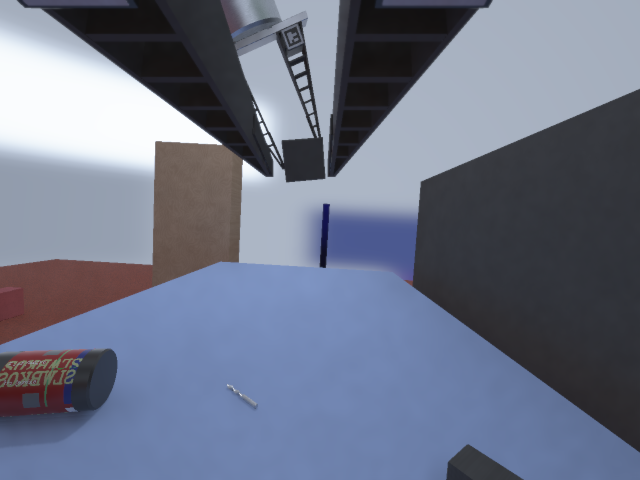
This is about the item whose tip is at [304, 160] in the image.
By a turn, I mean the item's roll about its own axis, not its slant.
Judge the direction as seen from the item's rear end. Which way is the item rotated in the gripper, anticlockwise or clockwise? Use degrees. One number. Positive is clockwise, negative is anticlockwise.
-18
